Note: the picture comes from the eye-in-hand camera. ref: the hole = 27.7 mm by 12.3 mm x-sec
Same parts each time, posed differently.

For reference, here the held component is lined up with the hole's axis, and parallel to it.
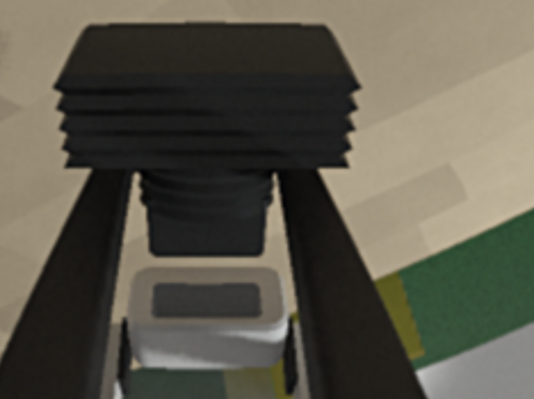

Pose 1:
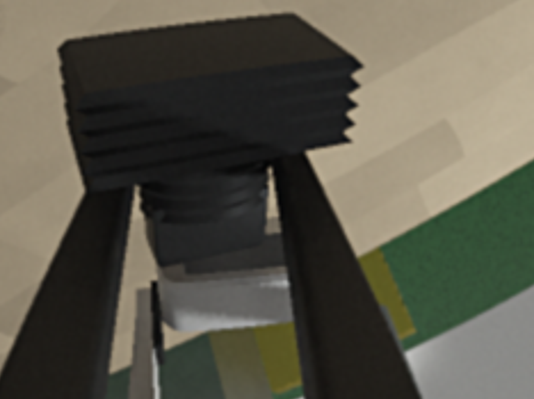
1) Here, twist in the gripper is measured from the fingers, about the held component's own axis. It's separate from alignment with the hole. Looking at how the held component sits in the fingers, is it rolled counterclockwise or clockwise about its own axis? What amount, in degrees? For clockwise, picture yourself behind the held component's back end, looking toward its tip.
19° counterclockwise
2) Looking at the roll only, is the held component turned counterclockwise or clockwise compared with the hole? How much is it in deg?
14° counterclockwise
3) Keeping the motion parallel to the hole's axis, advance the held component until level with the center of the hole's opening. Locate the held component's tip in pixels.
(206, 258)

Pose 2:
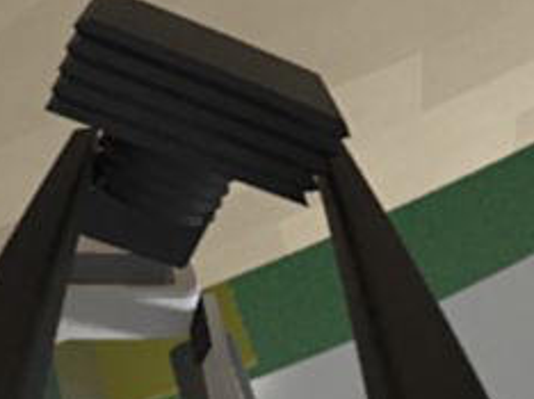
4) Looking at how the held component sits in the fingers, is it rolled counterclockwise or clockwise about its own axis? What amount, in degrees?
1° counterclockwise
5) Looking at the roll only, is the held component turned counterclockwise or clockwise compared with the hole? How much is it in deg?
13° clockwise
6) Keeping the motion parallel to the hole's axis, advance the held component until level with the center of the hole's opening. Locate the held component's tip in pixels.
(124, 289)

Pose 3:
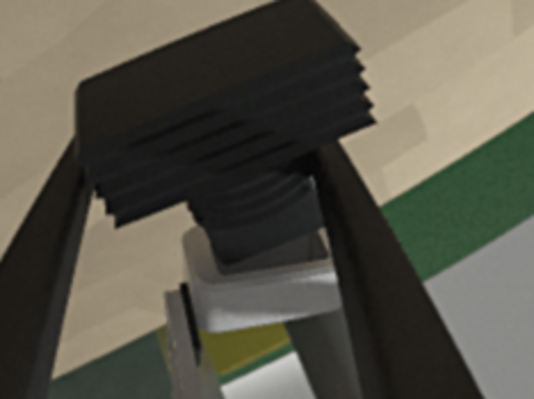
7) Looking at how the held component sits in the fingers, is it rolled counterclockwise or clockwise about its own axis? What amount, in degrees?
11° counterclockwise
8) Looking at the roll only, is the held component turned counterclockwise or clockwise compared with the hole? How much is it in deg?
2° clockwise
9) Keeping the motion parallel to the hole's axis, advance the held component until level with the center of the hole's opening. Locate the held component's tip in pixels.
(268, 248)

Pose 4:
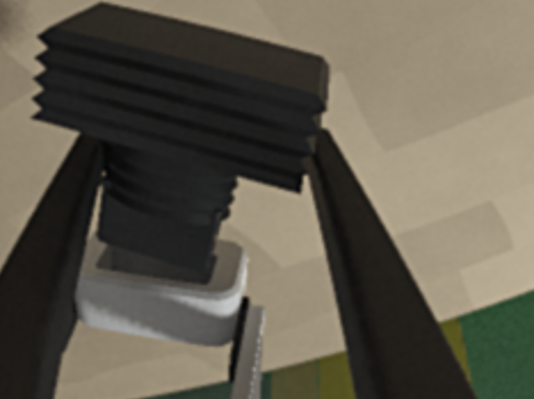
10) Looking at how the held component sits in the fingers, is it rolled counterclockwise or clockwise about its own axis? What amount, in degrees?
13° clockwise
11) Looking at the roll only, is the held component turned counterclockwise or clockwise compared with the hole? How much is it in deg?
1° clockwise
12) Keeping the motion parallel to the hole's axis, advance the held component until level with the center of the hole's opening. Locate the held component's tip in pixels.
(156, 266)

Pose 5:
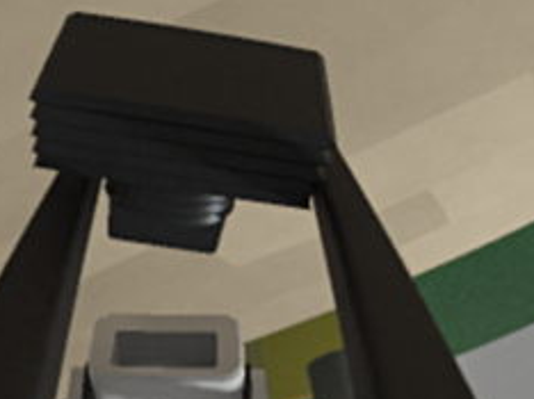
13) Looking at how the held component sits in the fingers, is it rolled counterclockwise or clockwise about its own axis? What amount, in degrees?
4° clockwise
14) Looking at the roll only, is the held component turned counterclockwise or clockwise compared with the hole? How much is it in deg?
3° clockwise
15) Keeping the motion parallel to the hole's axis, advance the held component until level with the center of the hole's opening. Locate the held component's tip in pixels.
(168, 317)

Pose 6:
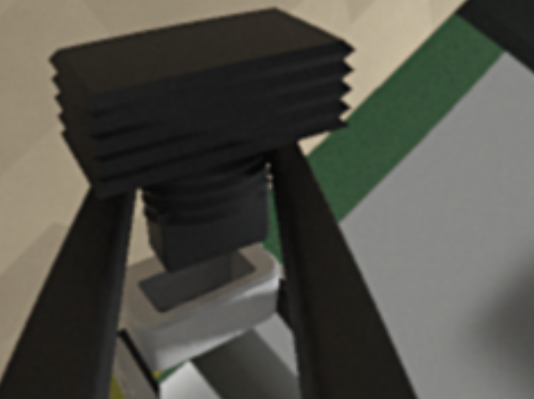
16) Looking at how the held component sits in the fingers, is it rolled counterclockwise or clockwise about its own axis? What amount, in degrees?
26° counterclockwise
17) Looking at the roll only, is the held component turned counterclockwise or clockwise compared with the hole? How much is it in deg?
6° clockwise
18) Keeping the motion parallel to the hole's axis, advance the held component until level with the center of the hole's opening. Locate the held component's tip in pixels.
(209, 276)

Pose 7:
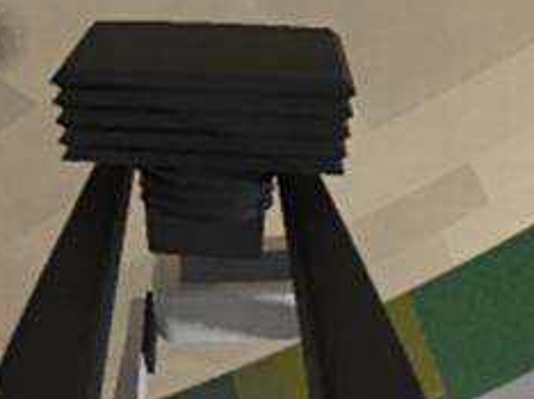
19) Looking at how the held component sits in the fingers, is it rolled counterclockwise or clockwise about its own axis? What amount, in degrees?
5° clockwise
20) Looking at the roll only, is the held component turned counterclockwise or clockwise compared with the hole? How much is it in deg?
5° clockwise
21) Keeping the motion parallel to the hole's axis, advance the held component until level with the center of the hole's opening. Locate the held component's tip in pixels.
(207, 269)
